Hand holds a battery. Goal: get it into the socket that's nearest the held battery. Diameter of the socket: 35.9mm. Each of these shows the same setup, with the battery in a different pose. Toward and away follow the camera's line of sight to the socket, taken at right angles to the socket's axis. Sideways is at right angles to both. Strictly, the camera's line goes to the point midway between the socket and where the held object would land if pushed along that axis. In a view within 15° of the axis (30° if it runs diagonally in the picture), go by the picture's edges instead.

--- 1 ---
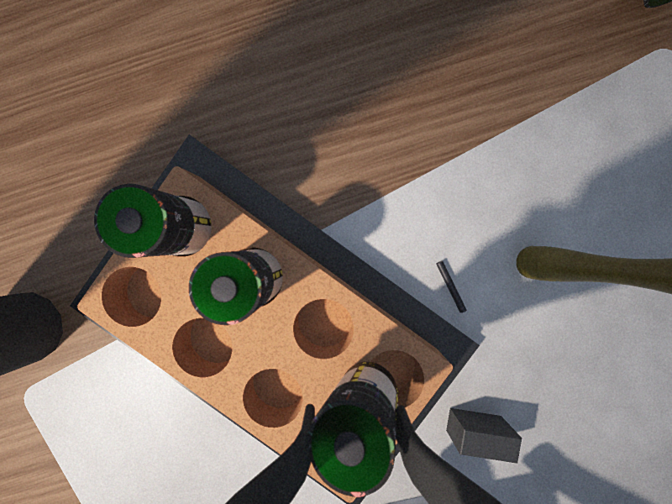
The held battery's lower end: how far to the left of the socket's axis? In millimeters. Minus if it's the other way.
15.9
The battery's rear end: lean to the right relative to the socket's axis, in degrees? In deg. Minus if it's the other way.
-9
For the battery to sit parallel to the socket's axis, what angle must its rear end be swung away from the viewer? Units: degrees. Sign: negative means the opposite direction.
13

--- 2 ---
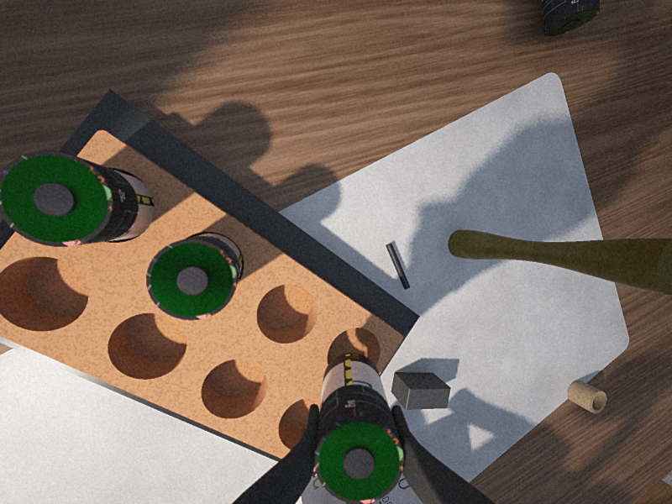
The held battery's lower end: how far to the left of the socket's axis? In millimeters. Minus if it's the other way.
10.0
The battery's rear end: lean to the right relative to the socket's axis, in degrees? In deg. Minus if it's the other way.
-12
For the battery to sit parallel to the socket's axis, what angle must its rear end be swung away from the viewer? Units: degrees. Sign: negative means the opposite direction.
13

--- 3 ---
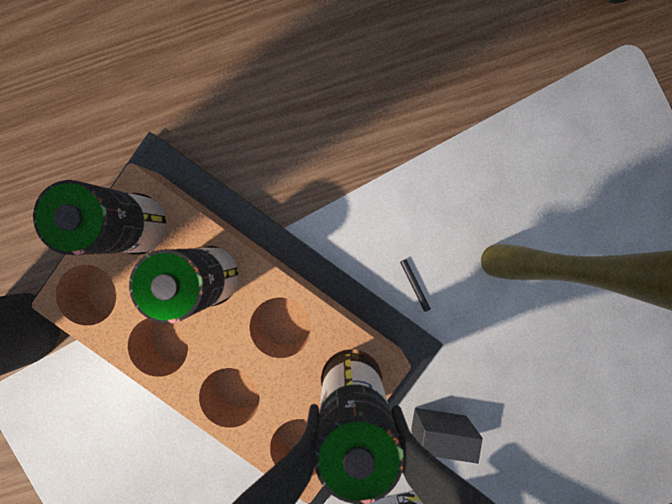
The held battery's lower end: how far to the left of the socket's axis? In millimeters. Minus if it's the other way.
0.0
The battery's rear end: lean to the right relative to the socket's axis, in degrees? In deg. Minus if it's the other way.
0
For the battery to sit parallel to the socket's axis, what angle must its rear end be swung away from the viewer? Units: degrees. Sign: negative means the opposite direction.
0

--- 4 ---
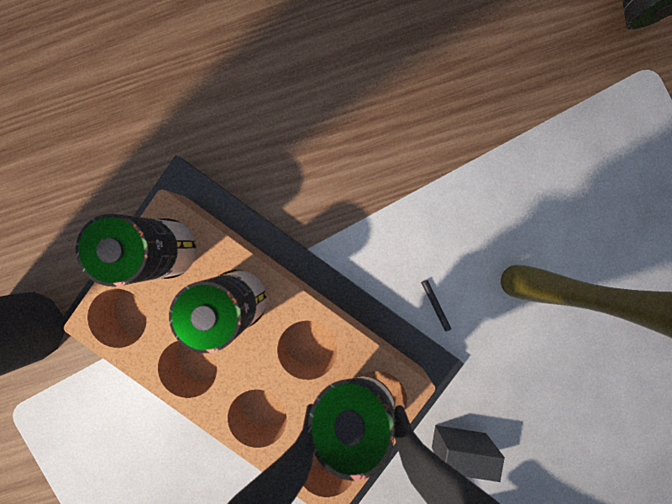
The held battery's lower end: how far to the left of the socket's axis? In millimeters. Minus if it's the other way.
6.8
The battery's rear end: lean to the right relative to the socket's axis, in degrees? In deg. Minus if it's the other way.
-6
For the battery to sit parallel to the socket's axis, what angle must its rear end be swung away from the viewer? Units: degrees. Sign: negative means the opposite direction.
26

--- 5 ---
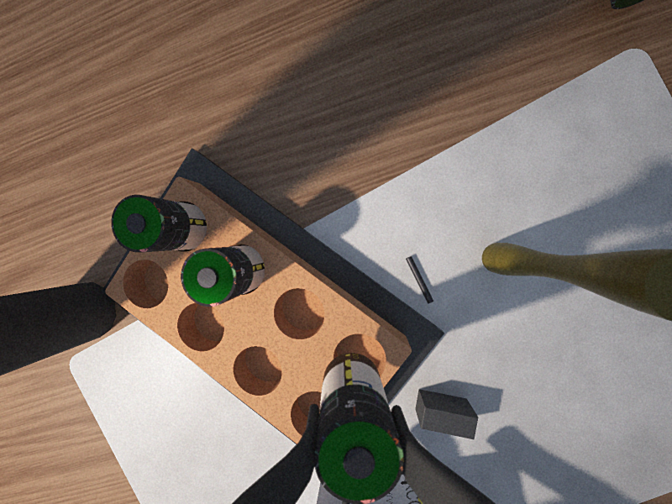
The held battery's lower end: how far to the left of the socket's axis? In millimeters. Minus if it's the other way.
3.9
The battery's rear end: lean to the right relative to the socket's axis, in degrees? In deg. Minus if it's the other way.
5
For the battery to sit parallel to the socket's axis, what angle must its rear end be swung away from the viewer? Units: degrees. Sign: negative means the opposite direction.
1

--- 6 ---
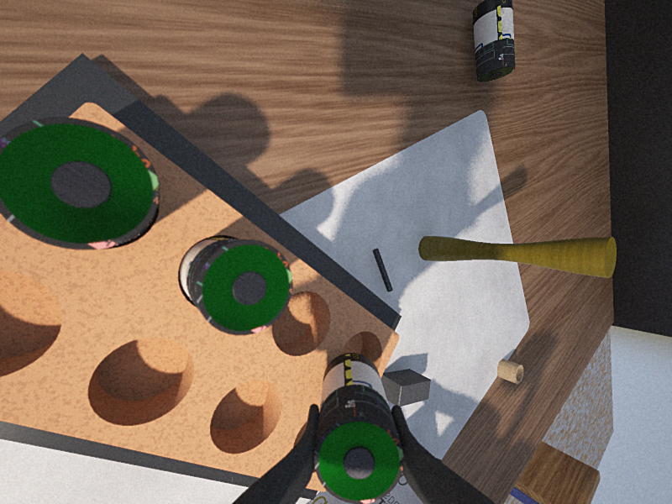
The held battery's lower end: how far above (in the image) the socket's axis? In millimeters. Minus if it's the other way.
-13.4
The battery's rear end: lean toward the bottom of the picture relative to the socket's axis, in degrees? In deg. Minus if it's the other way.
19
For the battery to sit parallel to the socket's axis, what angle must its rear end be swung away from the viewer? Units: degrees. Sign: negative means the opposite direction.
30

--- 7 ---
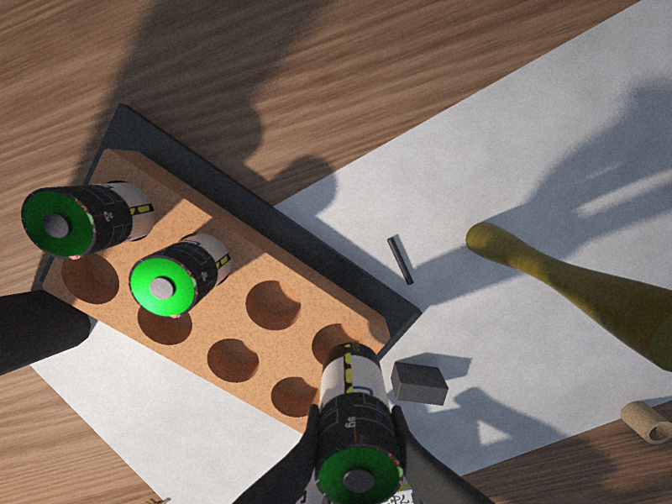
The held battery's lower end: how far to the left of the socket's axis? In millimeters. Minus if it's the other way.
-7.7
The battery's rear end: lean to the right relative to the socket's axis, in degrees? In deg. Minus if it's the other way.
0
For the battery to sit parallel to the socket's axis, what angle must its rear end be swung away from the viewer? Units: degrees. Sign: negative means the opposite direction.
0

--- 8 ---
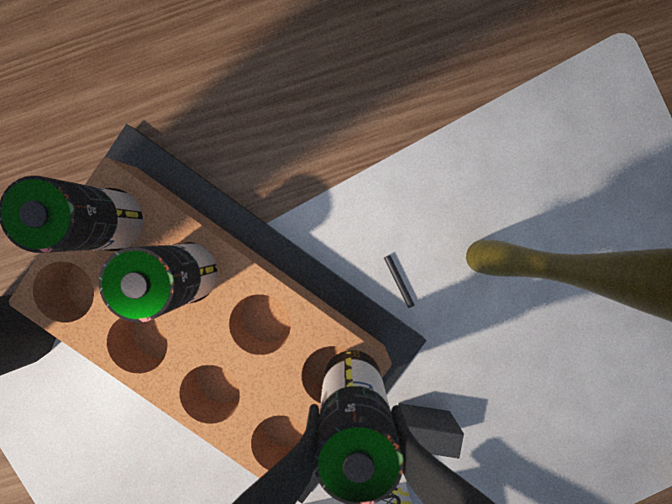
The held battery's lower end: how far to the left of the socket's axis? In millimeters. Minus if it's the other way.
-11.8
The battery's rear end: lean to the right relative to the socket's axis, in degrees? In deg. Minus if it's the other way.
-1
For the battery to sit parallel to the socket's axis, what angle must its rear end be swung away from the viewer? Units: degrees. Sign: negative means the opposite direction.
-2
